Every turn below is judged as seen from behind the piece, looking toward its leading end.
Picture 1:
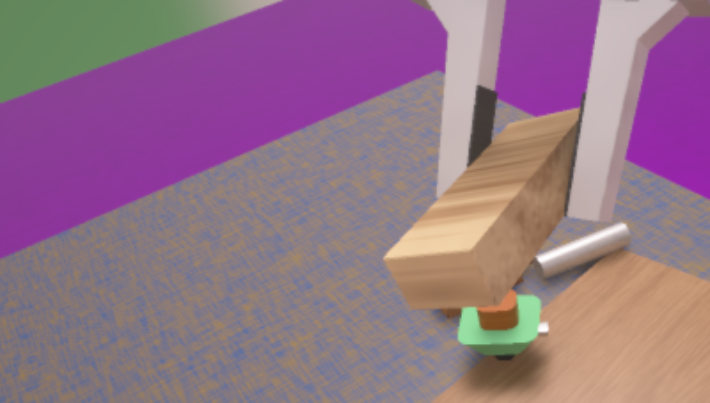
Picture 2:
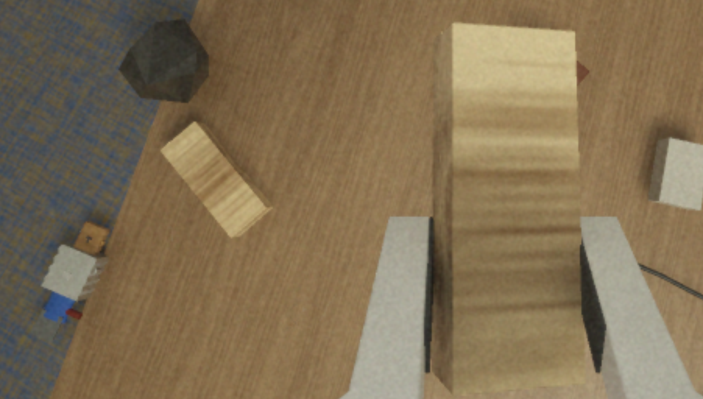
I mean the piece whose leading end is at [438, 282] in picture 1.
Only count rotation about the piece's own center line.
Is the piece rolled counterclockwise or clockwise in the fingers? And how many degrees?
16° clockwise

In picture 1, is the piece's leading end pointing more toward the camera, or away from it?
Toward
